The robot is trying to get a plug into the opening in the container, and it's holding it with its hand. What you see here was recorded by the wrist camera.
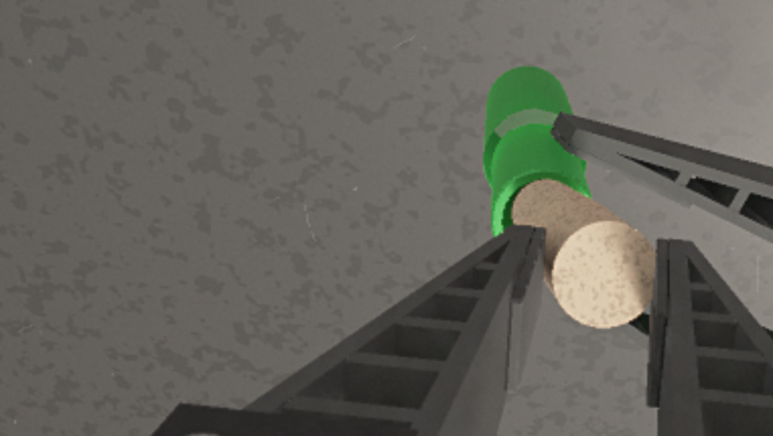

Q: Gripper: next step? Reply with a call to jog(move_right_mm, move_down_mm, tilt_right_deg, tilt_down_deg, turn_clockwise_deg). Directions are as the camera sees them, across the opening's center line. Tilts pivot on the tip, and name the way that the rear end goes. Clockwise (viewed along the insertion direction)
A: jog(-0.1, 1.7, -8, 3, 0)
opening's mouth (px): (544, 221)
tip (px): (545, 212)
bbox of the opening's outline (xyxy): [501, 179, 586, 261]
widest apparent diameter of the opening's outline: 85 px
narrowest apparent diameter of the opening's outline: 82 px
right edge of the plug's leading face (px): (578, 211)
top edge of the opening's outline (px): (544, 179)
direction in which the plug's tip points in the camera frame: [-0.16, -0.14, 0.98]
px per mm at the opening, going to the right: 6.4

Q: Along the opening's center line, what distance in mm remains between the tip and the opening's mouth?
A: Unclear from nearly end-on: probably 0 to 4 mm. A look from the side would help.
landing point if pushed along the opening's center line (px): (544, 210)
